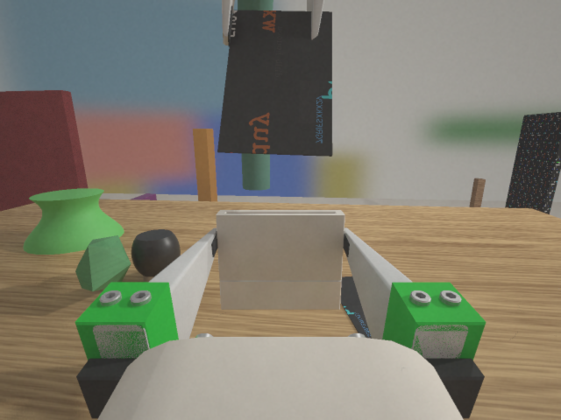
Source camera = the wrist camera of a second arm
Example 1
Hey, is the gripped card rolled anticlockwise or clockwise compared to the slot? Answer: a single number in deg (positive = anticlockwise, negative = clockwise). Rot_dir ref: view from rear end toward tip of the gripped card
-1.8
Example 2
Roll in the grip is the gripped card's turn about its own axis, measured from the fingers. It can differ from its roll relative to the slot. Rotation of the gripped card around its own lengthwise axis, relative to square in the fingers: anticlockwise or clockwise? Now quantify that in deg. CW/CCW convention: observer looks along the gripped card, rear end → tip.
Clockwise, 9.0°
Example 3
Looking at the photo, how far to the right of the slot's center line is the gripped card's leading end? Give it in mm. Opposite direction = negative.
-2.9
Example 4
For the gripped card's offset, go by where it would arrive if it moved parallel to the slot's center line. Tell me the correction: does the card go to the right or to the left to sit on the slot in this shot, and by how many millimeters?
To the right, 2.9 millimeters
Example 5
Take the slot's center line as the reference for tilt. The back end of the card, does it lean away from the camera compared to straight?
Yes
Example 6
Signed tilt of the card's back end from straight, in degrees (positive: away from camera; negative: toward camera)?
+28.5°
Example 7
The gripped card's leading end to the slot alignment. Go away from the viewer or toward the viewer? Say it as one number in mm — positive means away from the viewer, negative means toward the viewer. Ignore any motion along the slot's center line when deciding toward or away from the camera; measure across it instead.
+6.7
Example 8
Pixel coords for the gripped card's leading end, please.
[274, 154]
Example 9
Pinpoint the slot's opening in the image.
[280, 212]
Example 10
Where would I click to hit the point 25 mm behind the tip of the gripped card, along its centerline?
[277, 108]
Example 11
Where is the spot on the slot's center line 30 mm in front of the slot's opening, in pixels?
[280, 153]
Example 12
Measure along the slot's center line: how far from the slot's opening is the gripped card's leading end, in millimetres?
29.8 mm
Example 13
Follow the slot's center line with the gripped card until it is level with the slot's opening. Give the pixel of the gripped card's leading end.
[274, 215]
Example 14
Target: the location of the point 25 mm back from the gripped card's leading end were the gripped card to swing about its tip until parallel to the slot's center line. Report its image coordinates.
[274, 97]
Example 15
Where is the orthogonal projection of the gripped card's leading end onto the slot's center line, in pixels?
[280, 153]
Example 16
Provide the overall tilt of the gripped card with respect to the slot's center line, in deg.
28.7°
